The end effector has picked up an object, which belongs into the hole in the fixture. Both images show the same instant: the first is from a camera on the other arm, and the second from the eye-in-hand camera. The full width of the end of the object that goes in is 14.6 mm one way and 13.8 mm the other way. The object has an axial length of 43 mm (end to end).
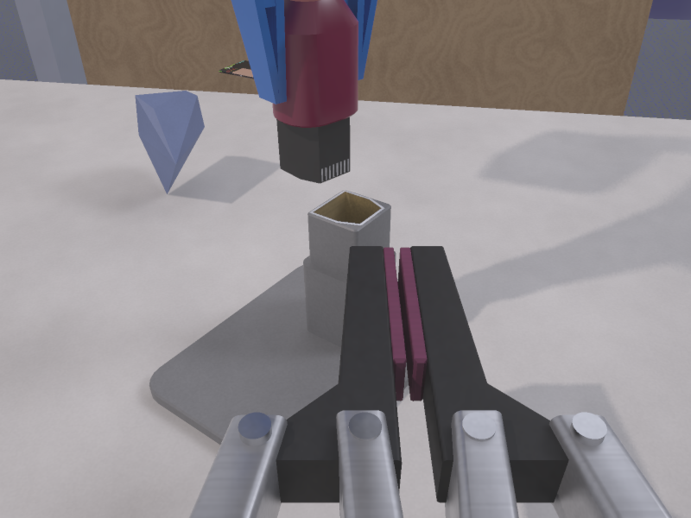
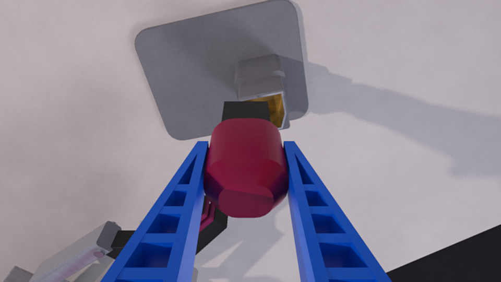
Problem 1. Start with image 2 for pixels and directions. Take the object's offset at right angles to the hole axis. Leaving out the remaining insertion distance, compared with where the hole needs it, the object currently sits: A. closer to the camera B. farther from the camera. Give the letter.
A
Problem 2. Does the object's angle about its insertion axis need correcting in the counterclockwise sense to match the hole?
Yes.
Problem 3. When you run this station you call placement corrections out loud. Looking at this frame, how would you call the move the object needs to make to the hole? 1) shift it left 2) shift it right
2
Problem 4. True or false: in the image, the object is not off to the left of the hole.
False
